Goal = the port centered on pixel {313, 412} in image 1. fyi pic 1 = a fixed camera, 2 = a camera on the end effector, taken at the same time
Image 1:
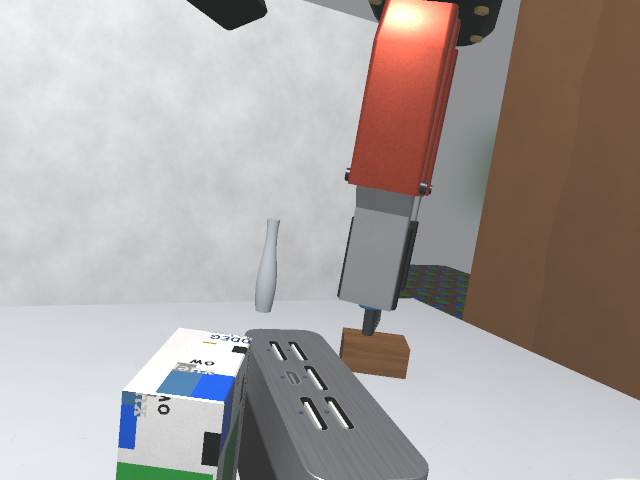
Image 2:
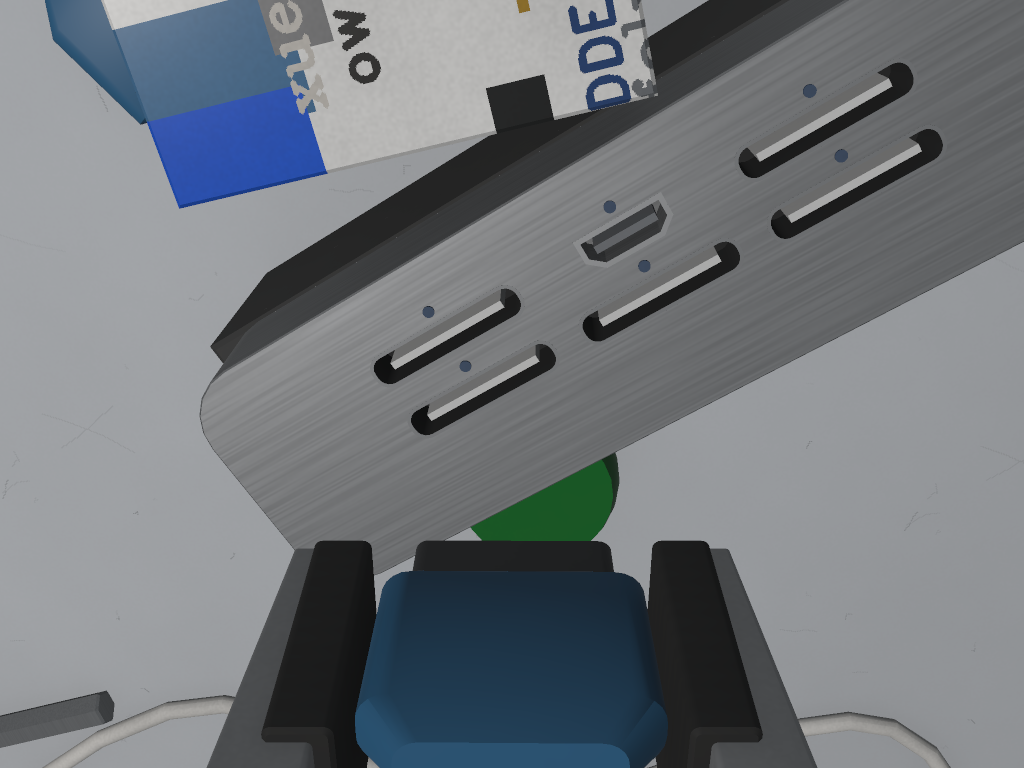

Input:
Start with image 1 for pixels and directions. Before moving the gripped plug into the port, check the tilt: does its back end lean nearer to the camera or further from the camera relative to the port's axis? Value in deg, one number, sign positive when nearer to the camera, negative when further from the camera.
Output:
-1
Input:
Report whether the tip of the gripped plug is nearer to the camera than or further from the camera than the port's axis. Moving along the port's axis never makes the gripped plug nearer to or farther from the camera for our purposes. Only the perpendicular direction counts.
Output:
Further
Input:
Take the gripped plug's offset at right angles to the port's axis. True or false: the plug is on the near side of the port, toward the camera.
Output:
False
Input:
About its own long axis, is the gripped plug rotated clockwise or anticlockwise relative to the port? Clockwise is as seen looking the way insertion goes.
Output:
Clockwise
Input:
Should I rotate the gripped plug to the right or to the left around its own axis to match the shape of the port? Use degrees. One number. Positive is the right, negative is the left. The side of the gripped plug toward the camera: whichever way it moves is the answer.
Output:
32
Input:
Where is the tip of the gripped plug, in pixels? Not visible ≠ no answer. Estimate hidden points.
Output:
[371, 327]
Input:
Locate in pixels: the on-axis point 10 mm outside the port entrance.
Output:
[316, 390]
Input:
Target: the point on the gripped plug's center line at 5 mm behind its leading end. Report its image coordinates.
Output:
[372, 315]
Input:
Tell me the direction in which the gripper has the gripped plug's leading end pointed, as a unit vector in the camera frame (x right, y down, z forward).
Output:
[-0.12, 0.98, 0.14]
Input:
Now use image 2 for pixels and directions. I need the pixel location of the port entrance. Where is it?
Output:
[446, 337]
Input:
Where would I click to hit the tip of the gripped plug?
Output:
[513, 553]
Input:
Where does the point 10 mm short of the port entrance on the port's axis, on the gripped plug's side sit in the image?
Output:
[441, 360]
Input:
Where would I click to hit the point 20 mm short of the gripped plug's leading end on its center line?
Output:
[512, 641]
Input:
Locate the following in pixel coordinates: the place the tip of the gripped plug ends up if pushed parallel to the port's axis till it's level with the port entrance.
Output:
[519, 431]
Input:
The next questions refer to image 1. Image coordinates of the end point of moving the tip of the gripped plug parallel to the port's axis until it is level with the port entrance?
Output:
[358, 409]
